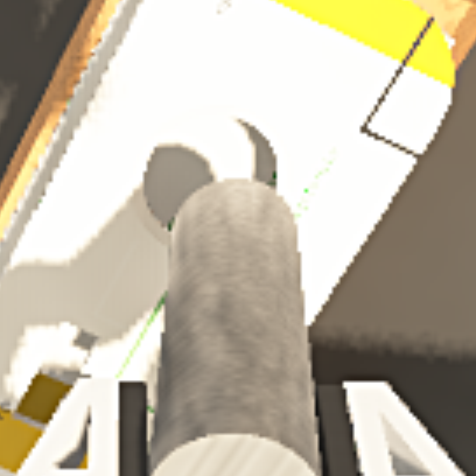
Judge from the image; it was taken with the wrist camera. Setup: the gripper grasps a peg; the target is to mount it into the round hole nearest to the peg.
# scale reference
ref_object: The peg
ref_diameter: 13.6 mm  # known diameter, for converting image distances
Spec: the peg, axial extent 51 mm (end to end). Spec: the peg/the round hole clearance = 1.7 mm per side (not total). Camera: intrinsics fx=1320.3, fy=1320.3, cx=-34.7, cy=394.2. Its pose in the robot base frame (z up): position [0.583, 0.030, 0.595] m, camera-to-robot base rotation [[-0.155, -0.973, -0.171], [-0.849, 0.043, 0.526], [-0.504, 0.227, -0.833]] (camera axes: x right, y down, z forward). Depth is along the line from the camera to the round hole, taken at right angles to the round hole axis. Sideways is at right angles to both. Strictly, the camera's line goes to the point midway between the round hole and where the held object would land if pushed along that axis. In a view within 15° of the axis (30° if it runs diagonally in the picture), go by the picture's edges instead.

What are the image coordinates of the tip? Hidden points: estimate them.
[234, 236]
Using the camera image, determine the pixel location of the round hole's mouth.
[211, 182]
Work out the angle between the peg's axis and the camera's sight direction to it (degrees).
24°
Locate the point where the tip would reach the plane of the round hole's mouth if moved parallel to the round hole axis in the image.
[208, 164]
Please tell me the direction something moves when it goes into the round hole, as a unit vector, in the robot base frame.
[0.32, 0.40, -0.86]
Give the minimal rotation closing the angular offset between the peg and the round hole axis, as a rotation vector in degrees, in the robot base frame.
[8, -1, 2]
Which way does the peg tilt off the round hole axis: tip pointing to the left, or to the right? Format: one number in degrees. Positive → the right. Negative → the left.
8
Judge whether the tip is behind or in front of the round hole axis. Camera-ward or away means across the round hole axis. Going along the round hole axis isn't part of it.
In front
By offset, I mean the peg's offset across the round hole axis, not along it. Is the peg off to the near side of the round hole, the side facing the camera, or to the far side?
near
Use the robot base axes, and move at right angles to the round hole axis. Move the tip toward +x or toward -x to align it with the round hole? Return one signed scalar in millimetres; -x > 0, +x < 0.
2.3
